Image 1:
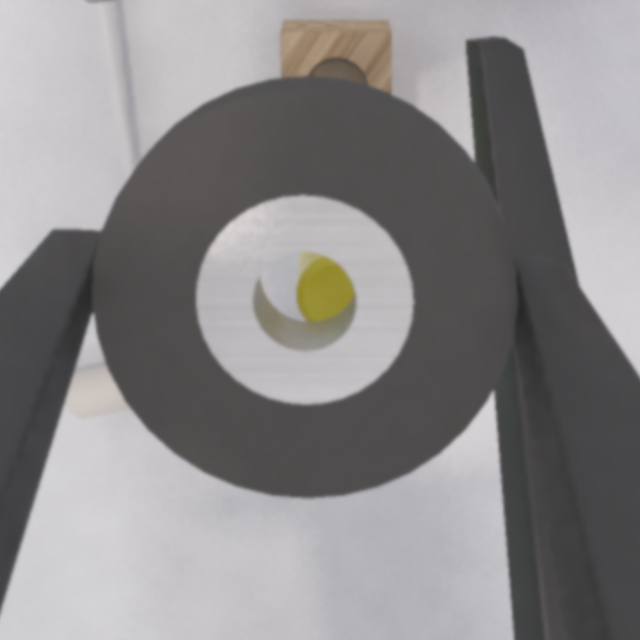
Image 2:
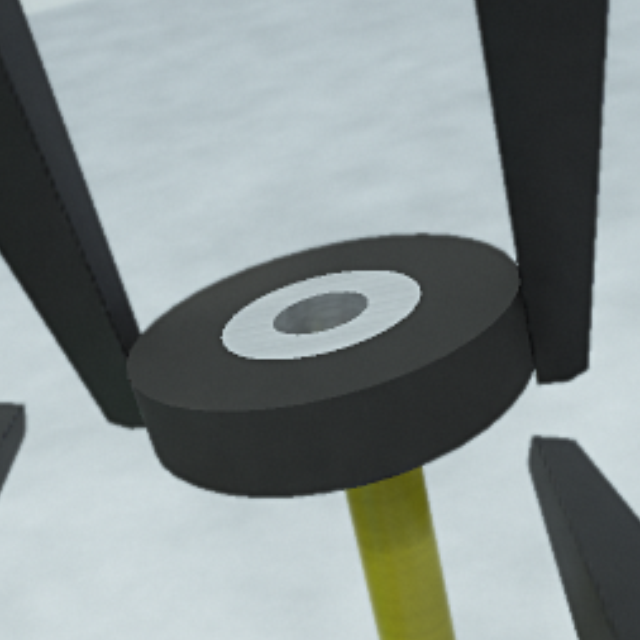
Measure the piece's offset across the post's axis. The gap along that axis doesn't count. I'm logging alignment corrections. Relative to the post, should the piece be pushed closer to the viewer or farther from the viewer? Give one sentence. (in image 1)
It should be pushed farther from the viewer.

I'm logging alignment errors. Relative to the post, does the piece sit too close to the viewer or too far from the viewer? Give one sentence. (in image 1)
It sits too close to the viewer.

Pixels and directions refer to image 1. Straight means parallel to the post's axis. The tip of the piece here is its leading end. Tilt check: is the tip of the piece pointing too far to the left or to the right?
right

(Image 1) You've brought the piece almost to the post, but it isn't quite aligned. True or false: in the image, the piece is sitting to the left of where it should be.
True

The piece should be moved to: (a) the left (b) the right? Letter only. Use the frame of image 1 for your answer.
b

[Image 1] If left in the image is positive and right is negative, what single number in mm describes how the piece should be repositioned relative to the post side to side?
-3.1 mm
